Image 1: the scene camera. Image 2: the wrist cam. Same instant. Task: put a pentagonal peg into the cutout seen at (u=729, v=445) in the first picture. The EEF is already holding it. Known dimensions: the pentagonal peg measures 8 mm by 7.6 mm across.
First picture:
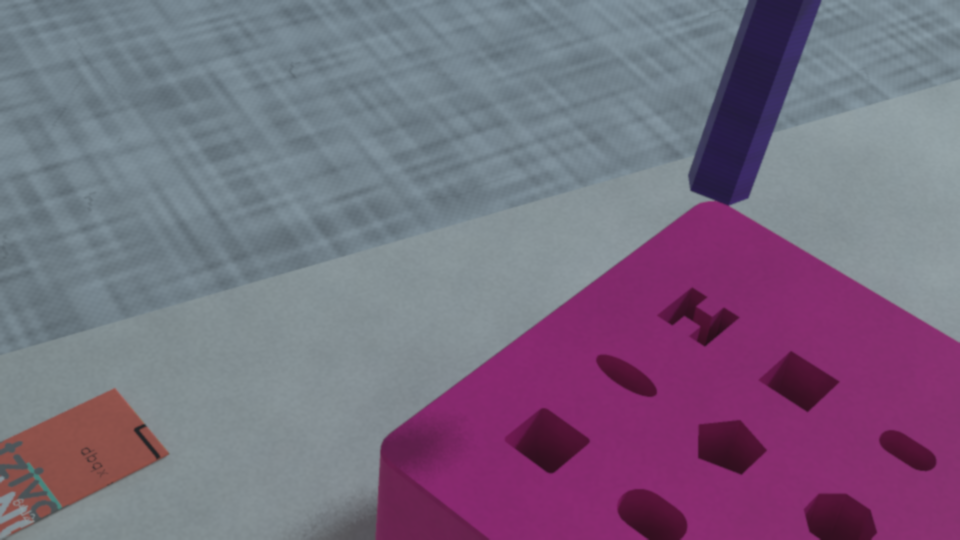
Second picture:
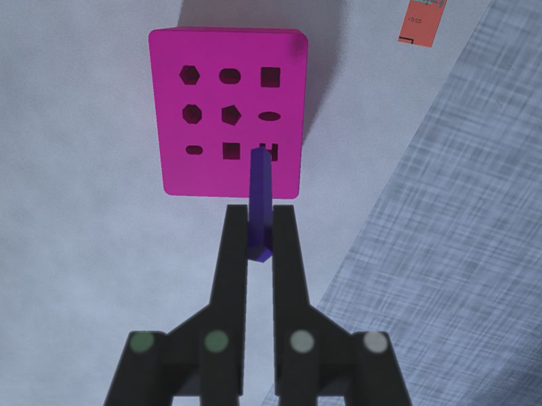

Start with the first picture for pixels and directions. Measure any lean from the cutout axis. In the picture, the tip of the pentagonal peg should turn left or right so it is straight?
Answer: right
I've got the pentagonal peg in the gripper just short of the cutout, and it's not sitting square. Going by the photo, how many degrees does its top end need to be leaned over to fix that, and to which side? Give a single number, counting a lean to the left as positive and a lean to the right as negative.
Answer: 5°
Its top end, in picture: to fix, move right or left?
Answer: left
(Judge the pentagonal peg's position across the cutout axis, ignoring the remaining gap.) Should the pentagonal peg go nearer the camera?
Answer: Yes
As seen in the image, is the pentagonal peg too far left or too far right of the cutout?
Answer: Too far left
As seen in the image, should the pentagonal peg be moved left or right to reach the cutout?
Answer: Right
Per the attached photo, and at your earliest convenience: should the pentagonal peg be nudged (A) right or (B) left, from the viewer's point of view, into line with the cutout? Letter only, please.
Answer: A
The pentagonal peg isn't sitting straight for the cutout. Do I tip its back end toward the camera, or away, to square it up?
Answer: Toward
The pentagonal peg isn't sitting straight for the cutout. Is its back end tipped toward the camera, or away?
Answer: Away
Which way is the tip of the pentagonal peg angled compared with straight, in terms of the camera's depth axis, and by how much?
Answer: Toward the camera, 17°
